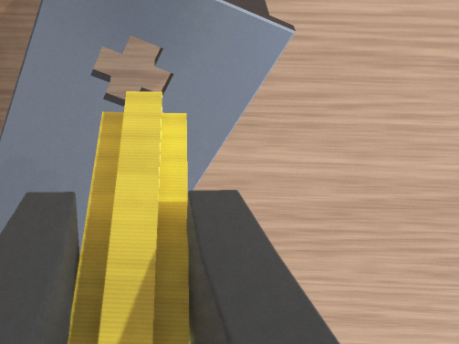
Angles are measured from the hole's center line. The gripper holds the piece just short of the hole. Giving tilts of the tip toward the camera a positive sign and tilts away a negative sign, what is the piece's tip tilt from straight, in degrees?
+2.8°
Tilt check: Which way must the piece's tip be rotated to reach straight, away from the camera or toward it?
The tip must be rotated 2.8° away from the camera.
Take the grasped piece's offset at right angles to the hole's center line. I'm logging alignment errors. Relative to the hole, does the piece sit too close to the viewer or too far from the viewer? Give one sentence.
It sits too close to the viewer.
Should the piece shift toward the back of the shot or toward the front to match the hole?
Toward the back
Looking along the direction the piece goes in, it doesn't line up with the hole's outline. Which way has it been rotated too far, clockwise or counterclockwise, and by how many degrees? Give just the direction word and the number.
counterclockwise 23.0
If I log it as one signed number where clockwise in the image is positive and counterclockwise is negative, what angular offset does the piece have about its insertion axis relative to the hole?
-23.0°
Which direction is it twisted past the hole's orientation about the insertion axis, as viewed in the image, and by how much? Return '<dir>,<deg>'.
counterclockwise,23.0
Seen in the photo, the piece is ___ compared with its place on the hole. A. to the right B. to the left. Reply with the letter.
A
